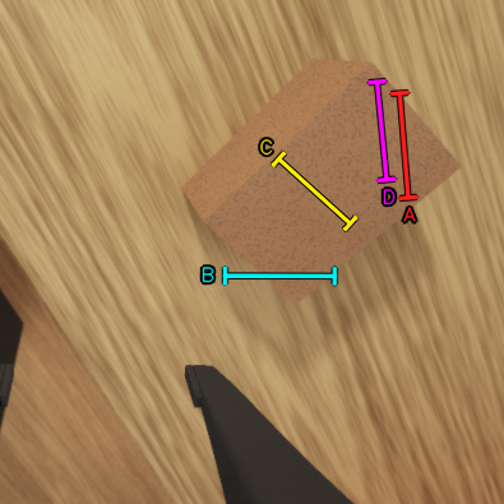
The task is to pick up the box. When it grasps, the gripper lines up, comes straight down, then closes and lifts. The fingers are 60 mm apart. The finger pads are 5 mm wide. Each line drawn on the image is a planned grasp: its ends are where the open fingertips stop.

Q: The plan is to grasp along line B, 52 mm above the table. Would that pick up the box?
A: No
